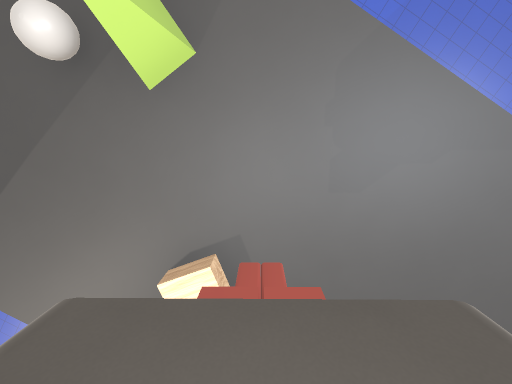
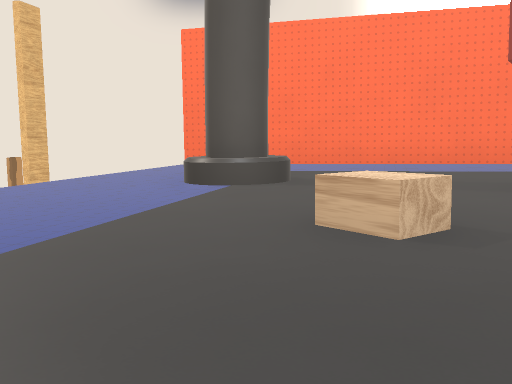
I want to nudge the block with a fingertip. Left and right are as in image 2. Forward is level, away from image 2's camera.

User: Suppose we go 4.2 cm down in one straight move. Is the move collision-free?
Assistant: Yes
